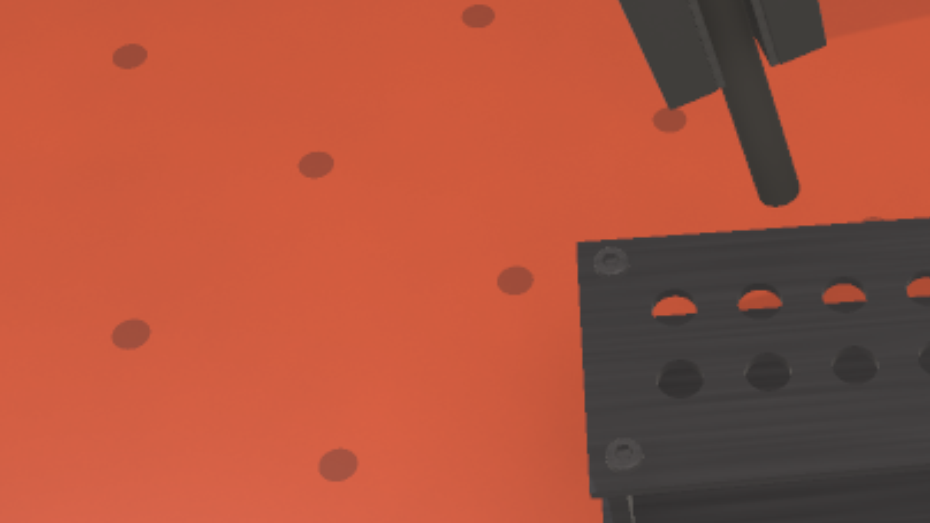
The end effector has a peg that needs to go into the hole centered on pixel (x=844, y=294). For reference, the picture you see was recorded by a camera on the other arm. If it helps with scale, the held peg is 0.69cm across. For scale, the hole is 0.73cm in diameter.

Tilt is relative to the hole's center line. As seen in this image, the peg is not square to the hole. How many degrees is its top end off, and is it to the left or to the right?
13 degrees, to the left
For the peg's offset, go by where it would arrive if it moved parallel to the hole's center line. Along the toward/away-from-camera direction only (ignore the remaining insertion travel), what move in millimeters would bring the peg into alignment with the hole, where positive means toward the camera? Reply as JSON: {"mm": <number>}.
{"mm": 13.6}
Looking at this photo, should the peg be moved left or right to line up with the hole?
It should be moved right.
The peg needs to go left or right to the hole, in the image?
Right
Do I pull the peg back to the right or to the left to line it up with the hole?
right
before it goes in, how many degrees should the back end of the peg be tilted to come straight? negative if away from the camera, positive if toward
+4°
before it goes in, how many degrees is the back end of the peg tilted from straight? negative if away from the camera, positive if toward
-4°
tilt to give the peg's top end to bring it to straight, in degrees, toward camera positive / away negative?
+4°
